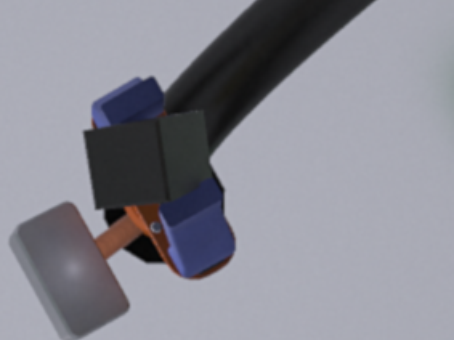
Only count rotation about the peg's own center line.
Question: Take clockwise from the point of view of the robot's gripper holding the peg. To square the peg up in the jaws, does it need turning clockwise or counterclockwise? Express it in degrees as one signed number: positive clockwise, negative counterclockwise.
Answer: 23.7
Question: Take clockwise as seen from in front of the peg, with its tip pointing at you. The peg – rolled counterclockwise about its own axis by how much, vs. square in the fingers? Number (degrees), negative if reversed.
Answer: -23.7
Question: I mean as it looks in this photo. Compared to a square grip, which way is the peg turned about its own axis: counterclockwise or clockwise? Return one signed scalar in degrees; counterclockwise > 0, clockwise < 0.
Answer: -23.7
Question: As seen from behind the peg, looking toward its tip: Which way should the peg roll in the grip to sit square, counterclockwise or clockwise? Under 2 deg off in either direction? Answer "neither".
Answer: clockwise
